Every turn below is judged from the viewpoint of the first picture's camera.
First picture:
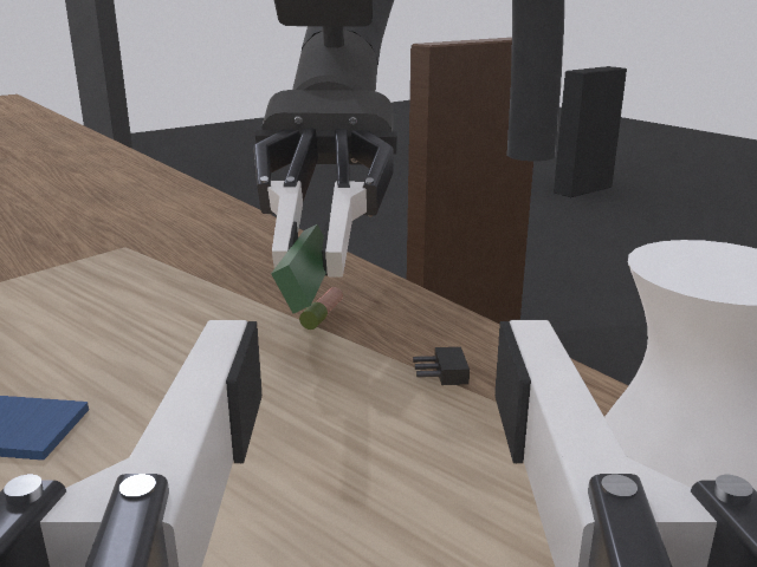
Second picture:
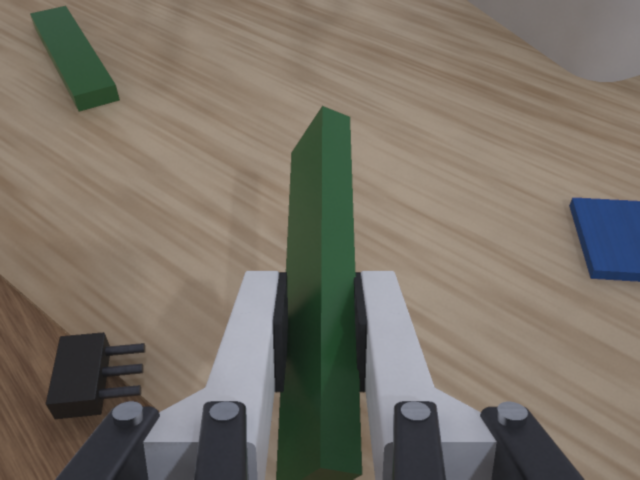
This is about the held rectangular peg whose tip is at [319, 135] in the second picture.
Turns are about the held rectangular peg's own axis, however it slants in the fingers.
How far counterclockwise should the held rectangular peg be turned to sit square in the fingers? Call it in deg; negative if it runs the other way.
-27
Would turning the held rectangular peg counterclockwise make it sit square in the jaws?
no
